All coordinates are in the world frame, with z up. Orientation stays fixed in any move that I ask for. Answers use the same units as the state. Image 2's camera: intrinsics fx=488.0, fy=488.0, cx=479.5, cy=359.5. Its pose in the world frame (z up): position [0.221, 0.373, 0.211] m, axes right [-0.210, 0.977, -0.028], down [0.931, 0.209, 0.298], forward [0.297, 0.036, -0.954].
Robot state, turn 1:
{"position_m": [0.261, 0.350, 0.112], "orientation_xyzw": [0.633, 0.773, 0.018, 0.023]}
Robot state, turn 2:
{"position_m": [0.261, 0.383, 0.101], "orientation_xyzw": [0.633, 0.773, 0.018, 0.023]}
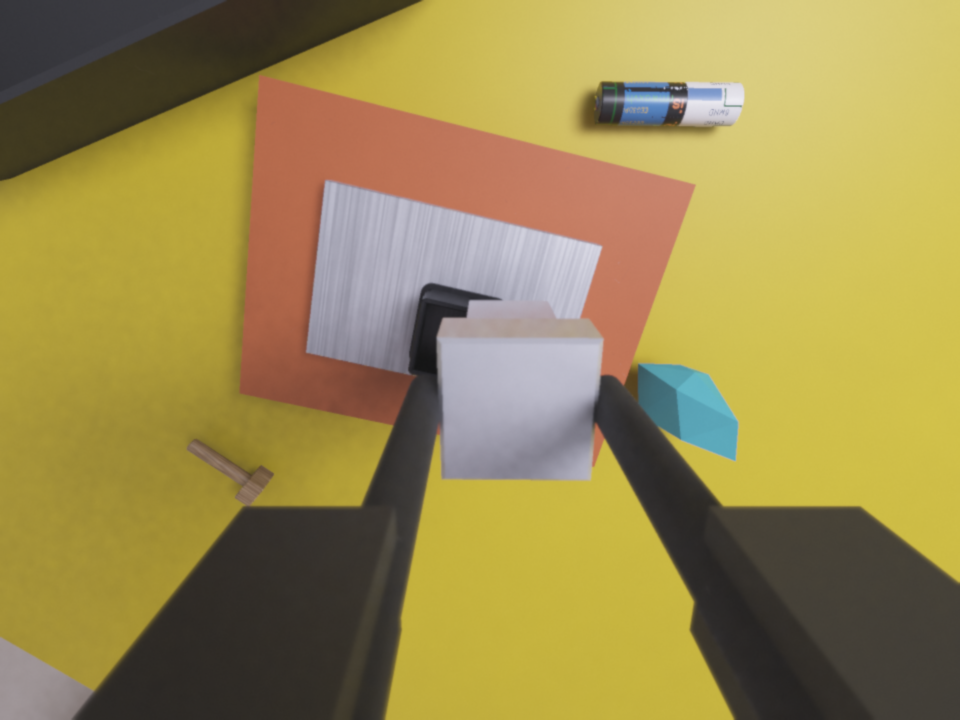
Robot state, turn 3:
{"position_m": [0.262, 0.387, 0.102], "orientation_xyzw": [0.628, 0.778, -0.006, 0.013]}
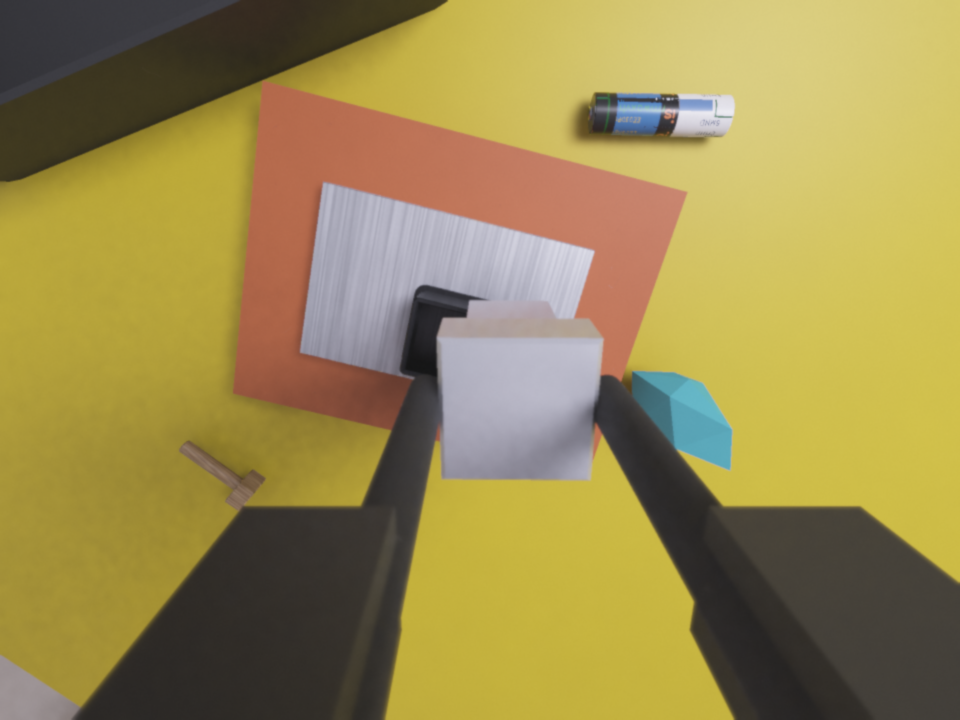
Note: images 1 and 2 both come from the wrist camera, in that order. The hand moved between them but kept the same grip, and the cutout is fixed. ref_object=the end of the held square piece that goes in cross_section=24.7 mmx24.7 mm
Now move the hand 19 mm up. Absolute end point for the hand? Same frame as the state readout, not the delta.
[0.262, 0.387, 0.121]
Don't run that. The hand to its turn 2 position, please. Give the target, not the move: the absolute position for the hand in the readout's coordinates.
[0.261, 0.383, 0.101]
